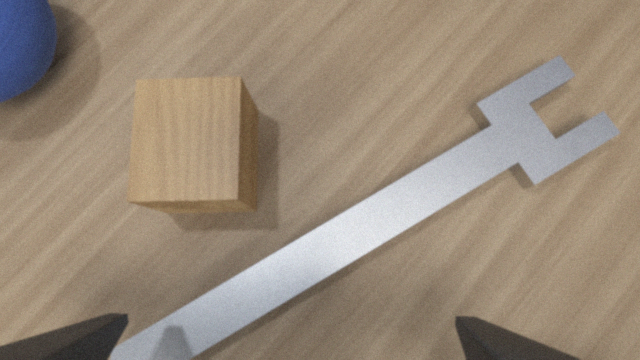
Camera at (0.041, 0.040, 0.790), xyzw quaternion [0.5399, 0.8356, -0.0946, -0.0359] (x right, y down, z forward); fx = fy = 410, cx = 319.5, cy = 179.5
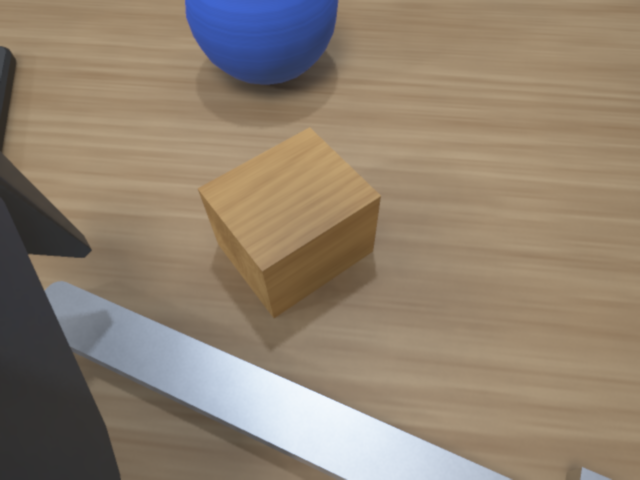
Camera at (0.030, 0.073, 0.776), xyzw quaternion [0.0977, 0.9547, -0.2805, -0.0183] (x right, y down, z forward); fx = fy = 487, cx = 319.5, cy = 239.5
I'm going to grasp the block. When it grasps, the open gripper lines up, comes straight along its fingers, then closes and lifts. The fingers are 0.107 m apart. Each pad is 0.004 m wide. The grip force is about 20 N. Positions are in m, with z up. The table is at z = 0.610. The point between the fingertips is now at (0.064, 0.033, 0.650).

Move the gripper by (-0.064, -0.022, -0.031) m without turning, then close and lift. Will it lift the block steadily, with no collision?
No

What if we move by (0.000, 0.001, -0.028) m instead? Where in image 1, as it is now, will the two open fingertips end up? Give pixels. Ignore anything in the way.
(165, 309) and (436, 311)

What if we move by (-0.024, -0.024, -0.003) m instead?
(107, 223) and (411, 222)

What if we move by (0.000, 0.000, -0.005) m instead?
(136, 316) and (450, 318)
